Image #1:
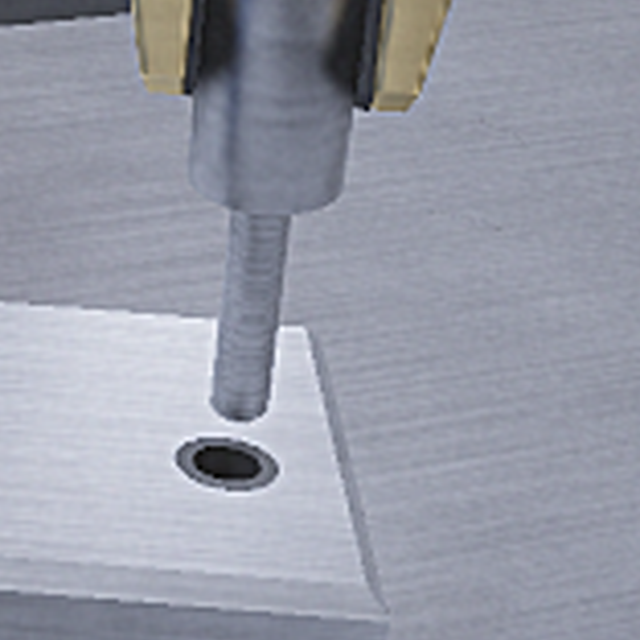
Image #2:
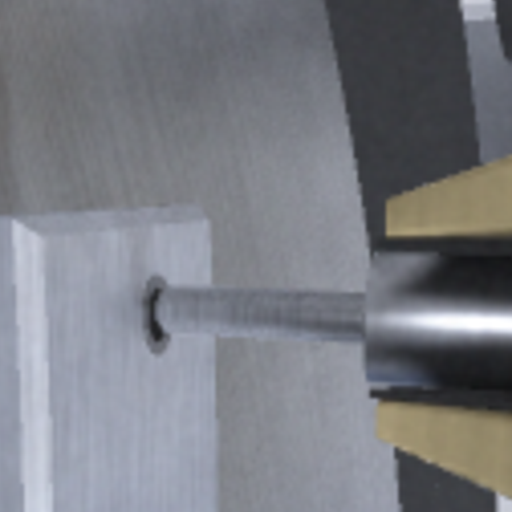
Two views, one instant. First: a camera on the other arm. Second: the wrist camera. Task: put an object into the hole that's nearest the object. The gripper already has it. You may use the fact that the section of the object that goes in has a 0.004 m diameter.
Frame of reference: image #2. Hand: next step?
Swing the object's tail end 3.1 deg toward the top of the picture and 4.1 deg nearer to the camera, pivoting on its tip. Move the object 4 mm further from the camera. Then push it straight in.
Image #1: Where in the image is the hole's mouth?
[226, 464]
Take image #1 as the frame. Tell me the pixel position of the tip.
[238, 411]
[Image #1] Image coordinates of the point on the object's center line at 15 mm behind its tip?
[260, 217]
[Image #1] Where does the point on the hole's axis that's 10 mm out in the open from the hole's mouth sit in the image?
[249, 331]
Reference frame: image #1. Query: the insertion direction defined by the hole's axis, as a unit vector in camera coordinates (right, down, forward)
[-0.07, 0.86, 0.51]
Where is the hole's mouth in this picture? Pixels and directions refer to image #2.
[157, 314]
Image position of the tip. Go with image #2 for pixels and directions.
[161, 308]
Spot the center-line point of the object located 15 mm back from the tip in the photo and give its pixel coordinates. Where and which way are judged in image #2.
[337, 316]
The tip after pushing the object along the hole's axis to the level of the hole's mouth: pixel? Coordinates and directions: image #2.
[140, 309]
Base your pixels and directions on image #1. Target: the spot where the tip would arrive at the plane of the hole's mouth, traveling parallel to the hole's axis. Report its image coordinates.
[234, 437]
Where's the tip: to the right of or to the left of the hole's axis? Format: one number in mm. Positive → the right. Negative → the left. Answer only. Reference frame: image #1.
0
